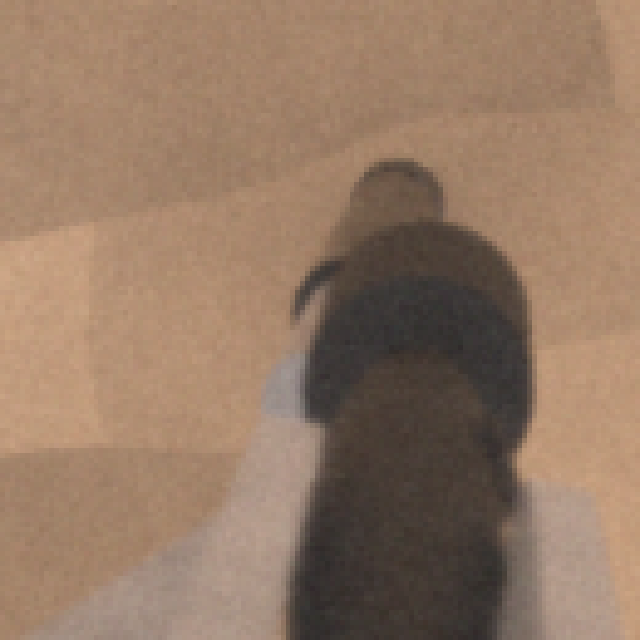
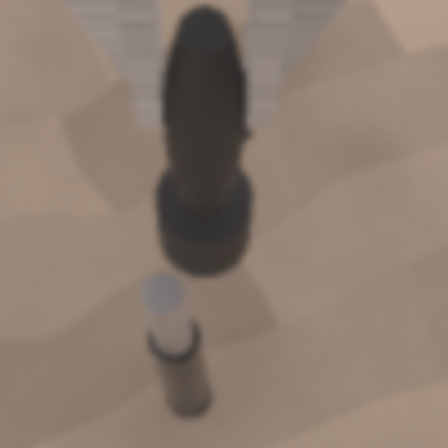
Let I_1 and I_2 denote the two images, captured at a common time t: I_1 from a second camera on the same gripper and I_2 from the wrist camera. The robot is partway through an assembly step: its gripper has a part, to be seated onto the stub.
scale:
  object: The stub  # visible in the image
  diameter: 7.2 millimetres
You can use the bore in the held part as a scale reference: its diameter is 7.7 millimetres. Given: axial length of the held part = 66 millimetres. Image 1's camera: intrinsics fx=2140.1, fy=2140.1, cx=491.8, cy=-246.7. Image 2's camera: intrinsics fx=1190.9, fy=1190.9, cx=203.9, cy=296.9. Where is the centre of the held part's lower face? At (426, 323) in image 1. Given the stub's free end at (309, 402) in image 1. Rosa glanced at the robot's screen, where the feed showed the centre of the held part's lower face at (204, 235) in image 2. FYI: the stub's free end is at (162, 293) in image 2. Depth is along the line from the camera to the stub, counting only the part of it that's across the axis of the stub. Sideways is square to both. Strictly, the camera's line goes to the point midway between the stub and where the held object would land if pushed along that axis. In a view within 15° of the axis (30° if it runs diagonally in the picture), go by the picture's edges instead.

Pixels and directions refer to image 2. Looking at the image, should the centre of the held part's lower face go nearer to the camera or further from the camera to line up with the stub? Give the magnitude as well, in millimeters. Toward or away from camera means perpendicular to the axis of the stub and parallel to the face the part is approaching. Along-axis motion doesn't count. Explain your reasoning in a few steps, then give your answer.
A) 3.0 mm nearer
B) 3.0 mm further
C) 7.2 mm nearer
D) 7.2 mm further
Image 2: leading end at (204, 235), stub at (162, 293)
Image 1: leading end at (426, 323), stub at (309, 402)
Let g be the gap along the axis, d the offset away from image 2's camera, and s the offset to the right in image 2
s ≈ 8.3 mm
In image 2 it looks 7.4 mm out along the axis: 0.31 g + 0.95 d - 0.06 s = 7.4
In image 1 it looks -8.2 mm out along the axis: 0.29 g - 0.89 d - 0.34 s = -8.2
Solving: g = 3.5 mm, d = 7.2 mm
Answer: C

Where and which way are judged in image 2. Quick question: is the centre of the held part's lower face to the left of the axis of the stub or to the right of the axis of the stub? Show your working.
Leading end at (204, 235), stub at (162, 293)
Gap along the axis ≈ 3.6 mm
Pushed straight on, it lands at (205, 242)
Its miss has a component of 51.0 px to the right
Scale that way ≈ 6.12 px/mm
Offset = 51.0 / 6.12 = 8.3 mm
Answer: Right

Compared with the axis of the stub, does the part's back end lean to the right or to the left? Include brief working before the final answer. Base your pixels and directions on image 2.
Leading end at (204, 235)
50 mm back along its center line: (204, 95)
If it were straight, that would be at (185, 90)
The difference has a component of 17.2 px to the right
At about 8.22 px/mm, that's 17.2 / 8.22 = 2.1 mm
Its back end leans asin(2.1 / 50) = 2° that way, so its leading end points to the left
Answer: Right

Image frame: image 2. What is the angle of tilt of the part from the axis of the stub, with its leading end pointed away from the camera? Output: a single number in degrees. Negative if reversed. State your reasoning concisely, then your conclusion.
If it were straight, the part would be seen about 21° from end-on
It's seen about 20° from end-on
Its back end leans 21 - 20 = 1° nearer to the camera, so its leading end points further from the camera
Answer: 1
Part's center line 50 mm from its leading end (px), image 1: (393, 602)
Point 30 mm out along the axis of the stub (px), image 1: (245, 545)
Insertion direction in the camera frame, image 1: [0.04, 0.02, 1.00]
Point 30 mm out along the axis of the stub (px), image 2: (145, 227)
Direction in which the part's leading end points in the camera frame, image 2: [0.00, 0.29, 0.96]
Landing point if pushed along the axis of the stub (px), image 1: (429, 311)

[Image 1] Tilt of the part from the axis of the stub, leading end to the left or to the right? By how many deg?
Left, 3°
